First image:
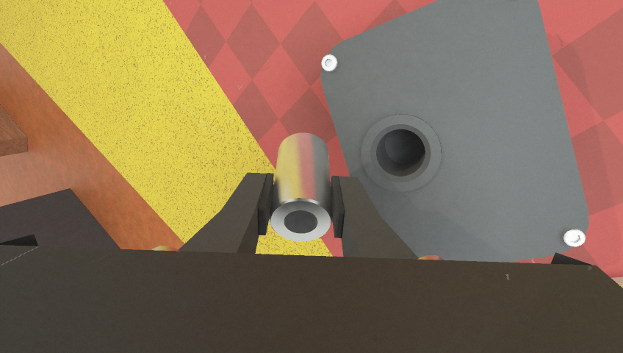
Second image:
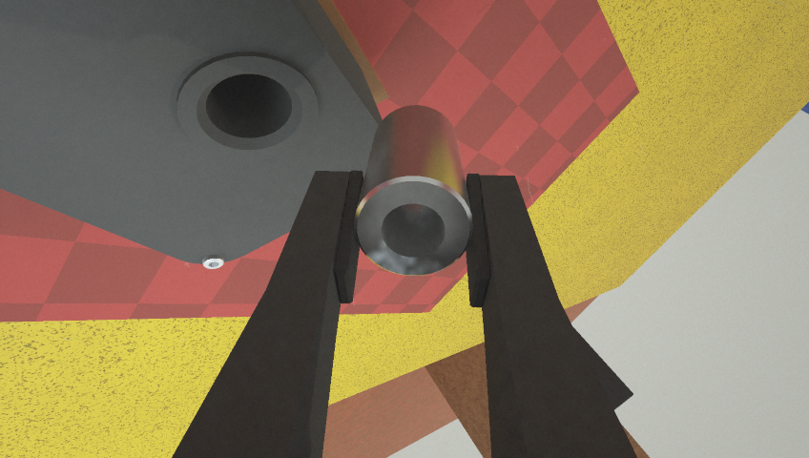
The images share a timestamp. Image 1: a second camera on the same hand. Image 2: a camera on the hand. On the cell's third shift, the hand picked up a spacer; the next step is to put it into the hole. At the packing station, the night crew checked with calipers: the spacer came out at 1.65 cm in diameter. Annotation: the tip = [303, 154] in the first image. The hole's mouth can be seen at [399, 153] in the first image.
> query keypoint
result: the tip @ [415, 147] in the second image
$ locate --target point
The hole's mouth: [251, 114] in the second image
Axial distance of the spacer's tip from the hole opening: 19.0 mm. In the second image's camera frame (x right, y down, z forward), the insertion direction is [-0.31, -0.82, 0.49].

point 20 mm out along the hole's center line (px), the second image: [267, 189]
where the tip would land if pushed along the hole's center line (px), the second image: [387, 83]
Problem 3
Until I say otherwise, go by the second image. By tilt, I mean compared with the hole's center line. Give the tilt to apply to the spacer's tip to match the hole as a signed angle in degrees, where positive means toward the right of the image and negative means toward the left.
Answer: -16°
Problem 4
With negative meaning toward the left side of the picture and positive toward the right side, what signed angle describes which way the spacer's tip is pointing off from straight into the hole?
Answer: +16°
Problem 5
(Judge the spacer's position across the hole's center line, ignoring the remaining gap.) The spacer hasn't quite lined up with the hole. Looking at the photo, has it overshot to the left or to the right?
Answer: It has overshot to the right.
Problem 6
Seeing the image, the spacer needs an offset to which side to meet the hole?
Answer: The left
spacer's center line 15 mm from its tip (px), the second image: [414, 182]
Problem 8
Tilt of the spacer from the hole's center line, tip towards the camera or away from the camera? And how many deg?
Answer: 29 degrees away
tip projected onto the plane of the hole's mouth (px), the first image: [321, 146]
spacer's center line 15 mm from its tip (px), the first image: [302, 184]
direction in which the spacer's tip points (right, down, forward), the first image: [0.01, -0.64, 0.77]
